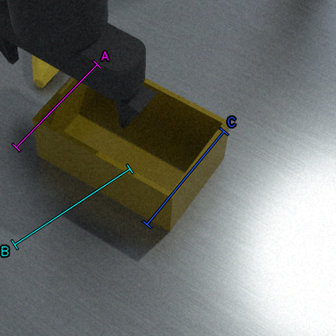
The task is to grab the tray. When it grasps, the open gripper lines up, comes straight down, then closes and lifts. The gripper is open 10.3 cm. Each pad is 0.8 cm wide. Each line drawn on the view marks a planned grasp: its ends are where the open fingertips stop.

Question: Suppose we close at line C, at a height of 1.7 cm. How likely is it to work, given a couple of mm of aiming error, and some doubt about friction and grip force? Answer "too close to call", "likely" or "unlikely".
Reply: likely
